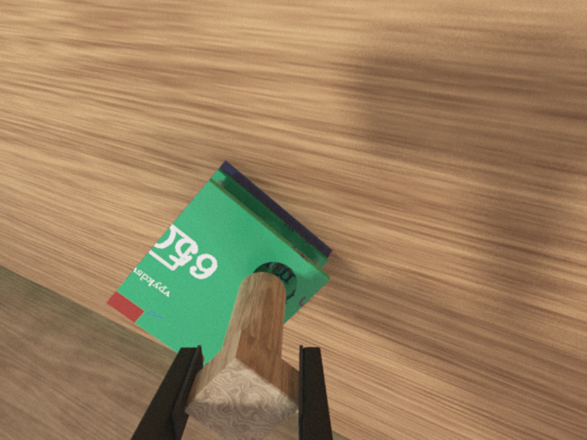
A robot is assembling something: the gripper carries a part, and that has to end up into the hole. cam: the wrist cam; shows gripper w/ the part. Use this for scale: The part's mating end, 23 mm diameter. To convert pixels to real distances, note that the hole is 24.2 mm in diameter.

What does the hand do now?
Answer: Shift the part 4.9 mm right. Then slide it straight in.
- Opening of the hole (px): (273, 283)
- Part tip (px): (262, 293)
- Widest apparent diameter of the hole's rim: 47 px
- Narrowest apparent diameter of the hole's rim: 42 px
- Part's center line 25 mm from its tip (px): (257, 322)
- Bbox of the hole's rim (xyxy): [250, 261, 297, 303]
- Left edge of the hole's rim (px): (250, 279)
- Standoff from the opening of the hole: 12.8 mm
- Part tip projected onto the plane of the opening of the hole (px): (264, 281)
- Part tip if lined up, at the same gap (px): (272, 295)
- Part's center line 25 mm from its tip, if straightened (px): (257, 322)
